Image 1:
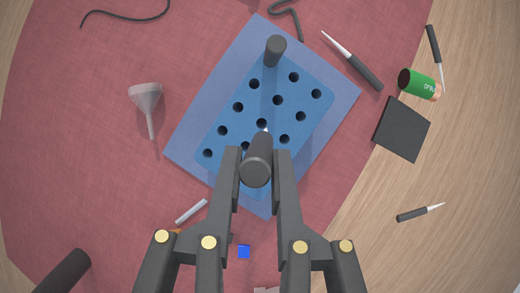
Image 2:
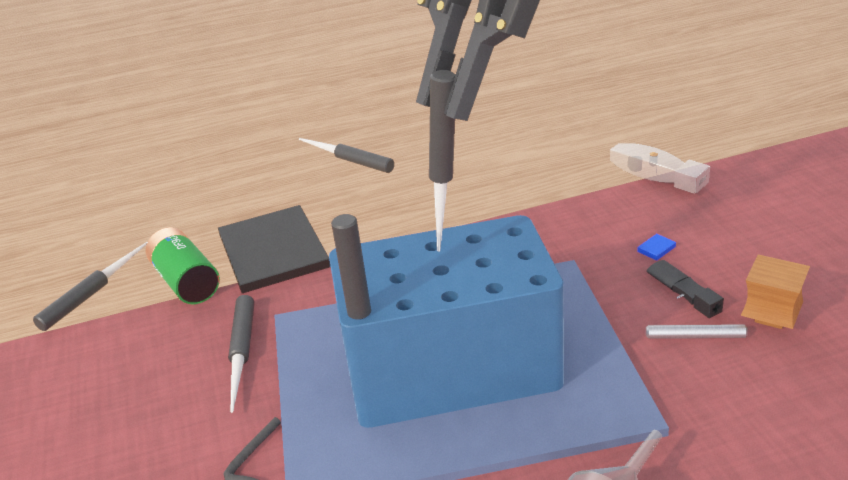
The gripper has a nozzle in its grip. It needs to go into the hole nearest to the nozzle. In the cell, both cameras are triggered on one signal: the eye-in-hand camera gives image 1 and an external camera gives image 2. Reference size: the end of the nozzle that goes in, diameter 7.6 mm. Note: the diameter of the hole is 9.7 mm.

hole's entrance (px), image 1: (261, 123)
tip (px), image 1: (266, 128)
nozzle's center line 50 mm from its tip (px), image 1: (262, 141)
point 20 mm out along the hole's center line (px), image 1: (262, 125)
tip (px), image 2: (438, 250)
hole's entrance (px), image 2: (440, 270)
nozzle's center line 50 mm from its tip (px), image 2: (440, 175)
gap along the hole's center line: 10 mm
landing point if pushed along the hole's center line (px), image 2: (440, 265)
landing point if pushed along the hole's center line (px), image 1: (265, 127)

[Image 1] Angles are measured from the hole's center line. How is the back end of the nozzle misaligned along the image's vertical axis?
Tilted down

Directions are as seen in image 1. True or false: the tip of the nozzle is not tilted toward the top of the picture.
False

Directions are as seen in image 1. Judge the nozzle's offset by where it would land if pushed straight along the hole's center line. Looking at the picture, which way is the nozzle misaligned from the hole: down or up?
Down

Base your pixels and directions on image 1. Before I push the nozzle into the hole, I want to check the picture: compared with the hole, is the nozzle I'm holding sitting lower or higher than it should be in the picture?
lower

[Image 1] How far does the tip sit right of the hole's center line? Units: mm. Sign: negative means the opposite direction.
4

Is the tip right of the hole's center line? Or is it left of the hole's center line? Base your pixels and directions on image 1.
right

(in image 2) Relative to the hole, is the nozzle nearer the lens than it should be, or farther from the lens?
Farther

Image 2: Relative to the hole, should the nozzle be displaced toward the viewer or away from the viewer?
Toward the viewer
